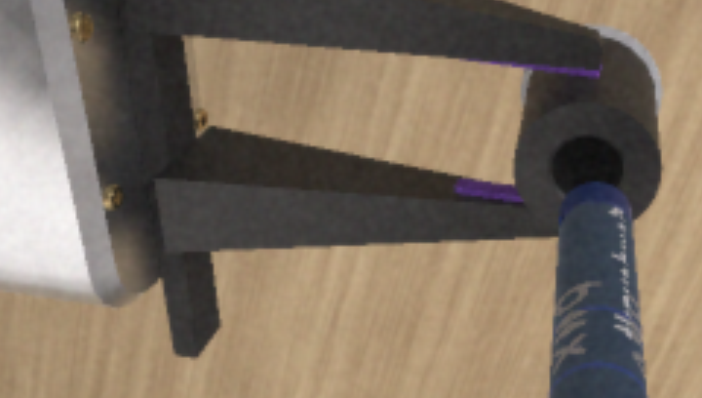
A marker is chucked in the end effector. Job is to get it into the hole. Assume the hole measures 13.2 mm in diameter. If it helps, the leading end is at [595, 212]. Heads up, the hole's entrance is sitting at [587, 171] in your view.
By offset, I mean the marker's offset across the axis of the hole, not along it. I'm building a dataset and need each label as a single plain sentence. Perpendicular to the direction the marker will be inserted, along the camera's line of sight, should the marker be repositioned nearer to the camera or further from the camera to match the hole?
It should be repositioned nearer to the camera.

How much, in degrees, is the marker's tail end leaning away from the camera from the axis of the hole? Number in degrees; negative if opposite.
-3

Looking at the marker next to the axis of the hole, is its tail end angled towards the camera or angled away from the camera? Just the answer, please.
Towards

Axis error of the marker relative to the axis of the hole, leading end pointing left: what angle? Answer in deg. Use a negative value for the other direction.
1

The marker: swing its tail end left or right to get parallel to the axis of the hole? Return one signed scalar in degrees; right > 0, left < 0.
-1

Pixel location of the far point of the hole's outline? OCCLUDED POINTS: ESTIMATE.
[586, 203]

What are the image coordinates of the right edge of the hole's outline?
[623, 173]

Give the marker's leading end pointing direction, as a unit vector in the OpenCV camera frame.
[0.01, -0.49, 0.87]

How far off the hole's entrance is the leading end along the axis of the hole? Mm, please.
10.5 mm

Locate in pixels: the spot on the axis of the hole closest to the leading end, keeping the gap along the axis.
[585, 199]

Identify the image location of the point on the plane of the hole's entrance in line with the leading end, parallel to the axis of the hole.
[596, 183]
